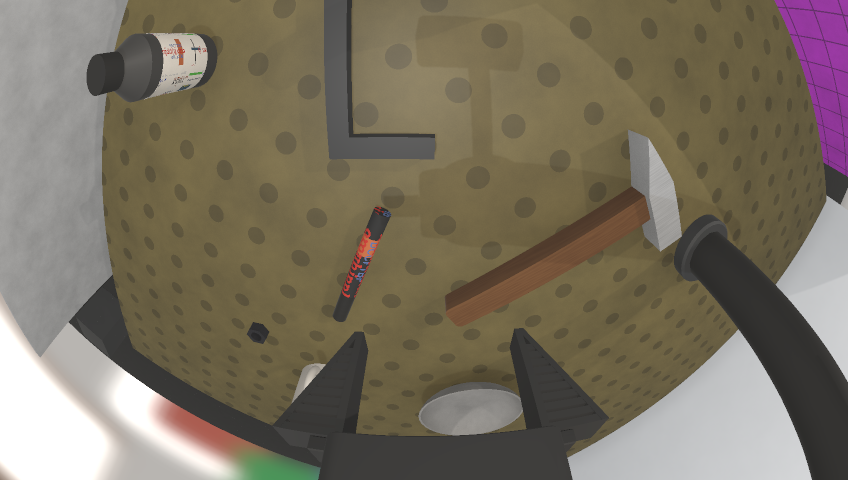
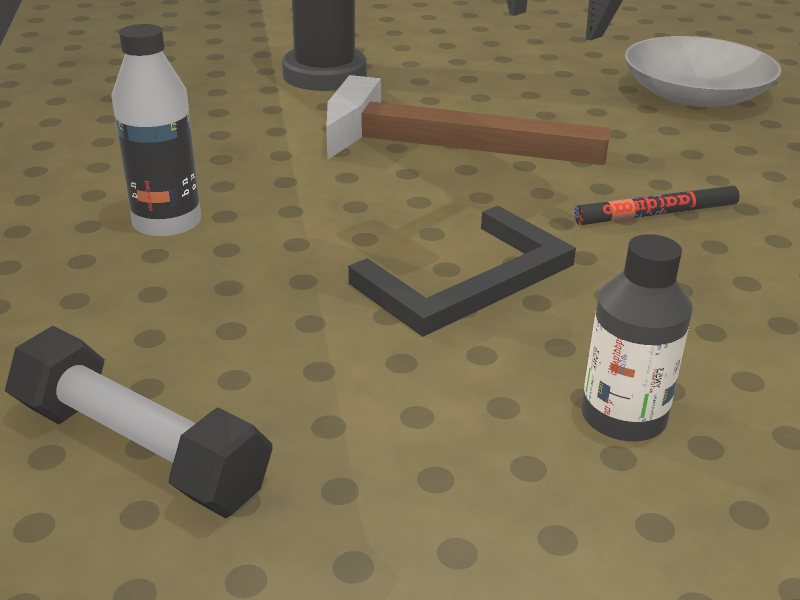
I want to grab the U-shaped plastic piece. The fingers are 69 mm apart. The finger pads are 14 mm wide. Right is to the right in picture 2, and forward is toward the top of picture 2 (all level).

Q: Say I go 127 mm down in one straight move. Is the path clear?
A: Yes.
